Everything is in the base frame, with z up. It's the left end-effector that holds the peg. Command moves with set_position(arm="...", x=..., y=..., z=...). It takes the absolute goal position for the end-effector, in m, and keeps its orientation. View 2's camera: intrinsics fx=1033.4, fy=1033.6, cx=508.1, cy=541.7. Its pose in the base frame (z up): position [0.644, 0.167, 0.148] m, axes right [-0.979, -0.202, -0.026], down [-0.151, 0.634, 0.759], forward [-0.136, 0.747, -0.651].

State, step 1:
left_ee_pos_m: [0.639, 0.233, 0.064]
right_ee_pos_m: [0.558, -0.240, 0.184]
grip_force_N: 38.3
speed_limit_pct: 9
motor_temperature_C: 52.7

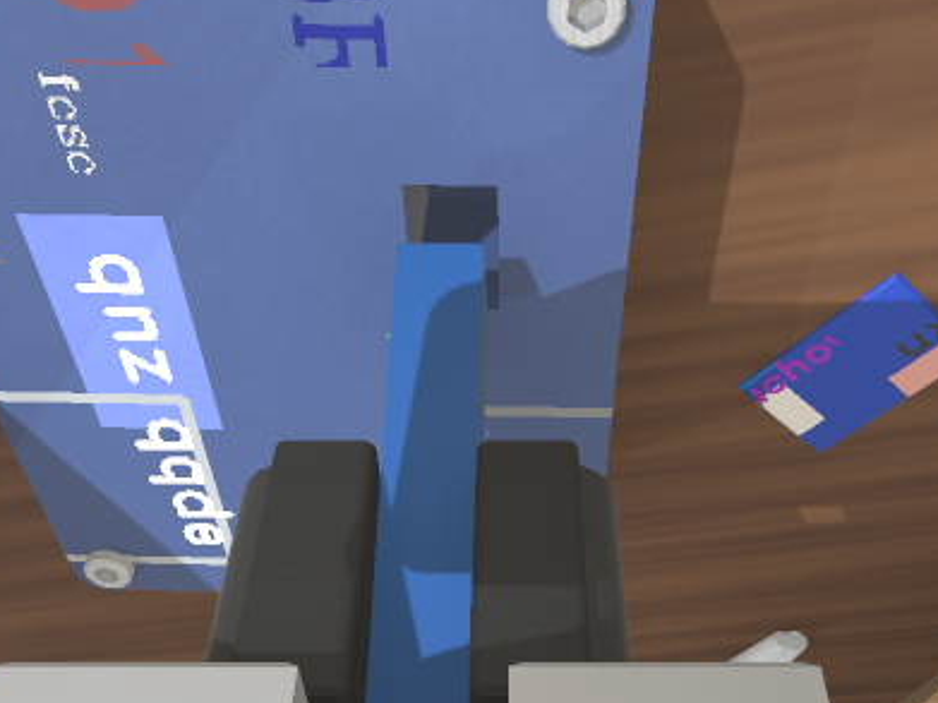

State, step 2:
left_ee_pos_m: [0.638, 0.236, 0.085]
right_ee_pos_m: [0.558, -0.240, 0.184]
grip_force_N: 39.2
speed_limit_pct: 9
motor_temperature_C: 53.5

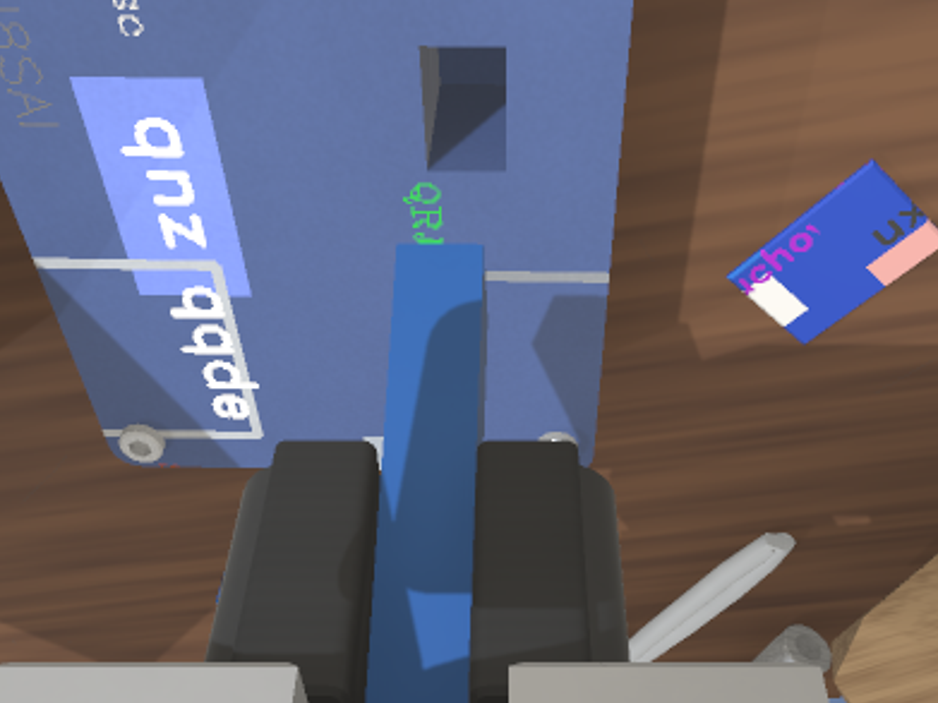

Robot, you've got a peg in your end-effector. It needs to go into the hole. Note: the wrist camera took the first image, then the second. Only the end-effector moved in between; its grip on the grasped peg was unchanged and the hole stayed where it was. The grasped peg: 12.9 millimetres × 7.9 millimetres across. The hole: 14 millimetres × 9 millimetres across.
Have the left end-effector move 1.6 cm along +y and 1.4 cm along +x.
set_position(arm="left", x=0.652, y=0.252, z=0.085)

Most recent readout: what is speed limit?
9%

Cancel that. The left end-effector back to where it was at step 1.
set_position(arm="left", x=0.639, y=0.233, z=0.064)
